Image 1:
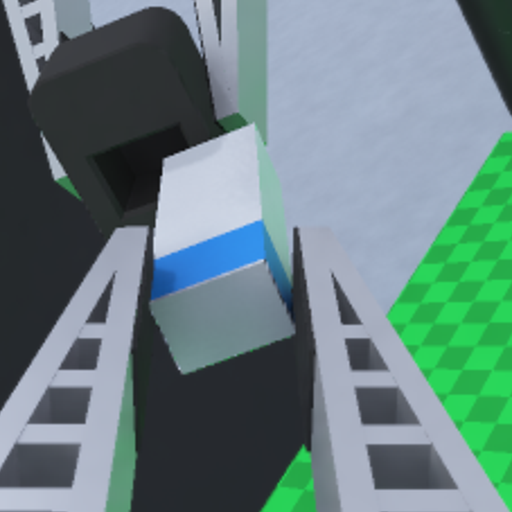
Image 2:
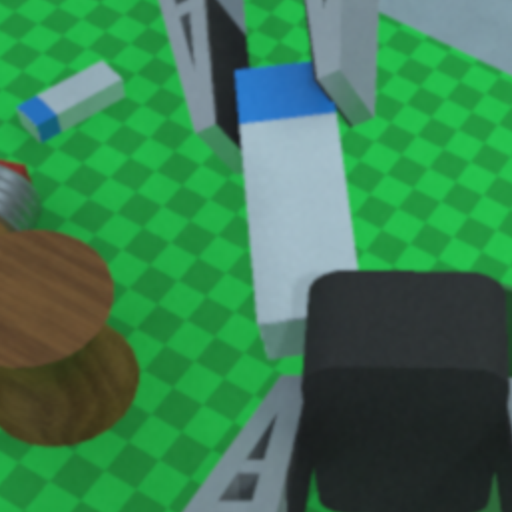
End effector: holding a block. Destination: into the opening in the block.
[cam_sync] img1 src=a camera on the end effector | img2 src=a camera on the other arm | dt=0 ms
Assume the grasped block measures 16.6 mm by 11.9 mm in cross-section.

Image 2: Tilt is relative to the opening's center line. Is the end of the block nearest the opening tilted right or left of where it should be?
right

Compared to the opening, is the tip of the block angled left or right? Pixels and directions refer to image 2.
Right.

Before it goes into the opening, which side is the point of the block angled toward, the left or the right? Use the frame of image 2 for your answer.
It's angled toward the right.

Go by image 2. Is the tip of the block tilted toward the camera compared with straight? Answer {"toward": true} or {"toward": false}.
{"toward": false}

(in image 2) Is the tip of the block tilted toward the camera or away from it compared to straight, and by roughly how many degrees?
Away from the camera, 5°

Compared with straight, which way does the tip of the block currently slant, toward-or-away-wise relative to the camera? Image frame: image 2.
Away from the camera

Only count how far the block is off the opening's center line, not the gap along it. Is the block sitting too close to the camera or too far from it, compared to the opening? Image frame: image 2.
Too far

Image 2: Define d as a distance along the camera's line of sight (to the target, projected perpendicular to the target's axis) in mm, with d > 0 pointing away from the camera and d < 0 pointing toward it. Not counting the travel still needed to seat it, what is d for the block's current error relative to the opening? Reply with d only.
3

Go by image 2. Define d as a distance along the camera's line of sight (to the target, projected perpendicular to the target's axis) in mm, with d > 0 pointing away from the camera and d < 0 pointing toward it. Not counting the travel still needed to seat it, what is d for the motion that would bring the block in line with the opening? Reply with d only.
-3

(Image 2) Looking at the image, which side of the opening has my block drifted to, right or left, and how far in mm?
Left, 14 mm

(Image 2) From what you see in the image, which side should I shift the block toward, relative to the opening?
The right

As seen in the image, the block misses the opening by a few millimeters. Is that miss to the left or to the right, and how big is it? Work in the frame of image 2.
To the left, 14 mm
